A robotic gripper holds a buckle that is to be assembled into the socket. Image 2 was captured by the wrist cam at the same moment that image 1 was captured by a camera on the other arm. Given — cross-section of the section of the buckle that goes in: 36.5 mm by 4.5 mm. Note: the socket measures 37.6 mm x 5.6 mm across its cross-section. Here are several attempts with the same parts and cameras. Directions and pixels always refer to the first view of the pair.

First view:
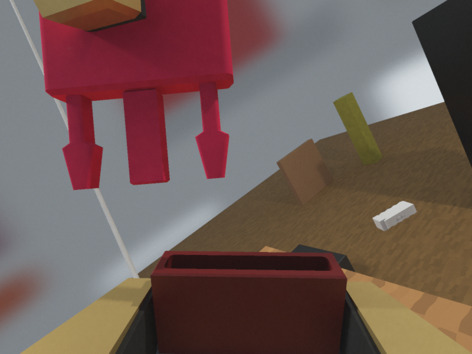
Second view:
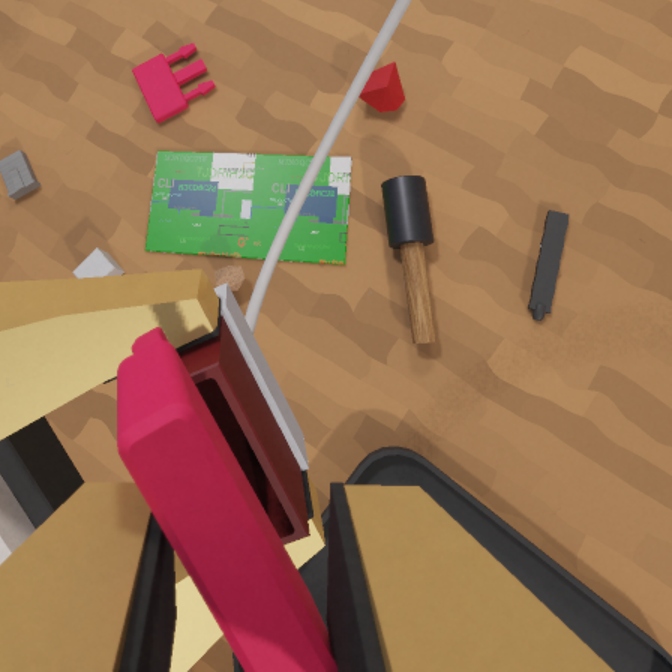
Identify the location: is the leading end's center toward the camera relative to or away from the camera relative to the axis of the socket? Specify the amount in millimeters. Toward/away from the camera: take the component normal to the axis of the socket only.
away, 6.2 mm

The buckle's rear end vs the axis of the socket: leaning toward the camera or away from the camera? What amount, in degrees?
away, 15 deg

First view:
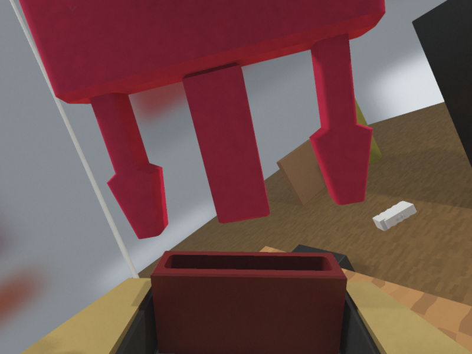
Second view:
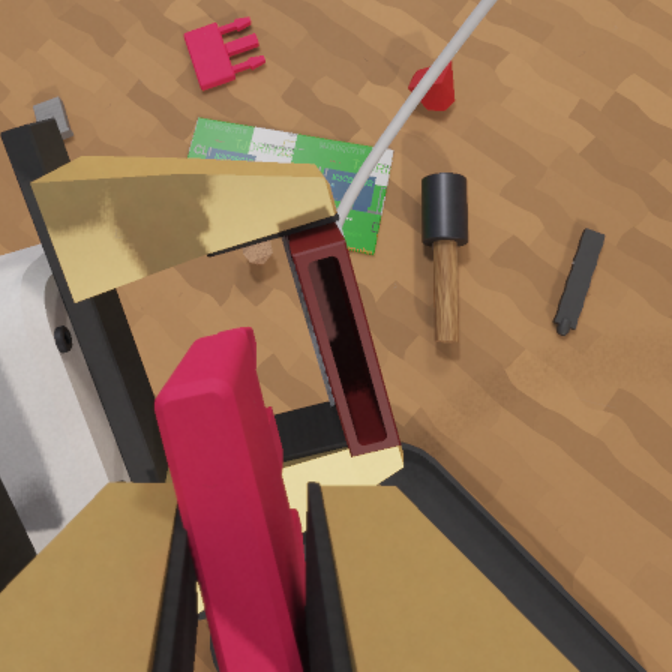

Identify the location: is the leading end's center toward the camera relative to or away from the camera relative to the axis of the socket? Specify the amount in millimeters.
toward, 16.4 mm

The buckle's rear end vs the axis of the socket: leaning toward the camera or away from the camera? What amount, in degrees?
0 deg

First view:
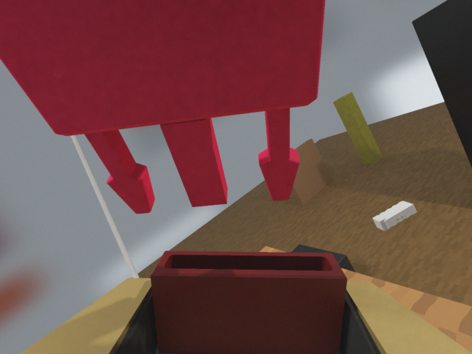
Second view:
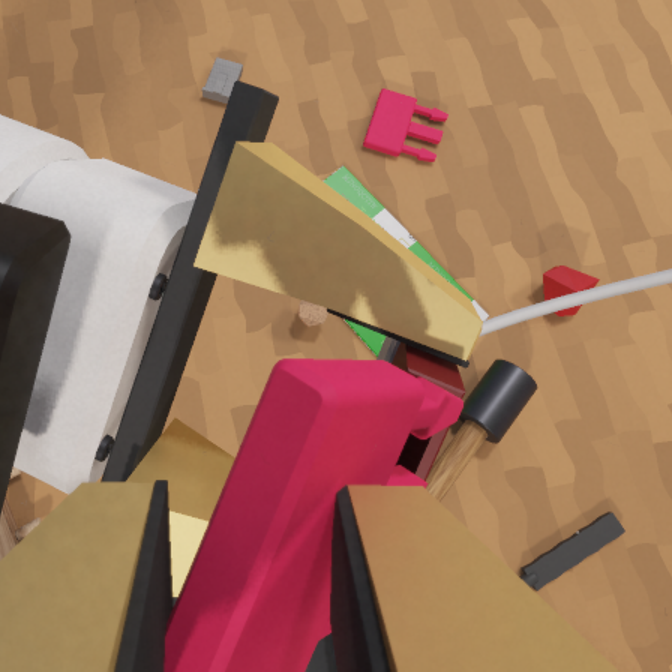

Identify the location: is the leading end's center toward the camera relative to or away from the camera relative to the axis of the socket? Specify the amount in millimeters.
toward, 0.1 mm

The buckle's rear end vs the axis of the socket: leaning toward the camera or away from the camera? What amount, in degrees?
toward, 28 deg

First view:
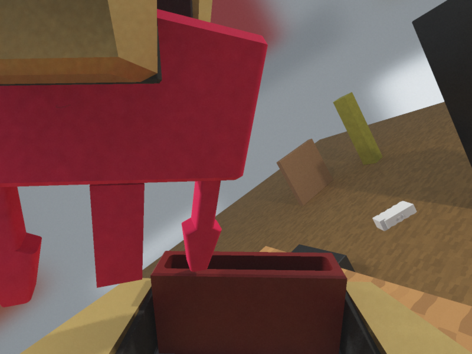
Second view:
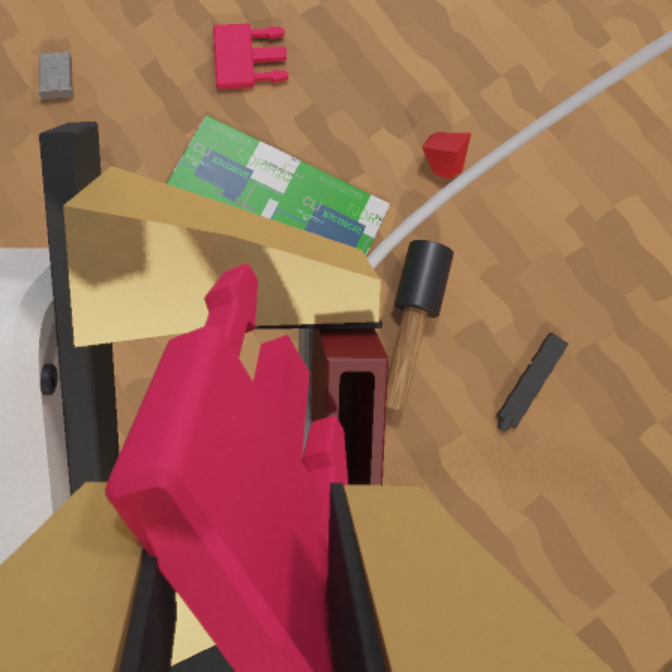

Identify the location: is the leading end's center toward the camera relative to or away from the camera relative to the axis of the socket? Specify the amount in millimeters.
toward, 5.4 mm

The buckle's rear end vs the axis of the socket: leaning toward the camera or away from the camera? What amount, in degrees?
toward, 11 deg
